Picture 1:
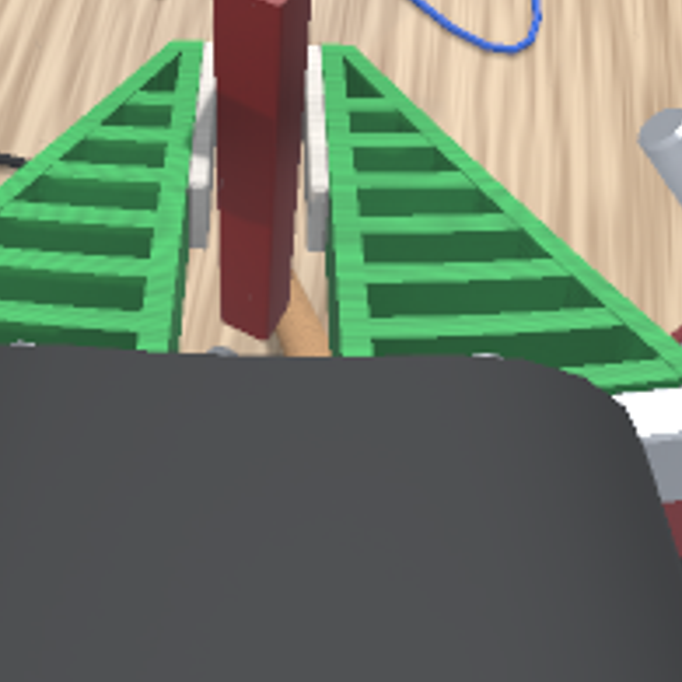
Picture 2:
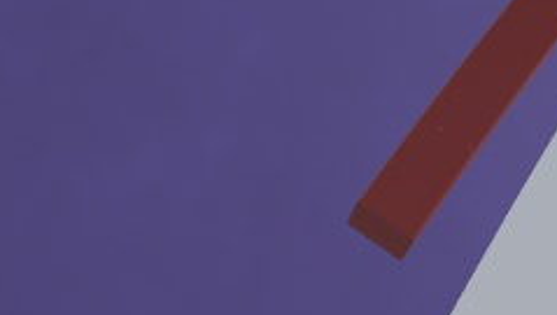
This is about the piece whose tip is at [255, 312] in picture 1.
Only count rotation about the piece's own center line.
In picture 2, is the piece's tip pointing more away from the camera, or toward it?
toward
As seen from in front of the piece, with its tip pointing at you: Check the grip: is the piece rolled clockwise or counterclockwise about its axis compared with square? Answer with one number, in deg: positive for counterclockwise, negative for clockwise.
27
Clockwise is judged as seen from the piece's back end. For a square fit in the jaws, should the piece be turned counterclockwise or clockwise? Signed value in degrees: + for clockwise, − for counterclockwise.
-27
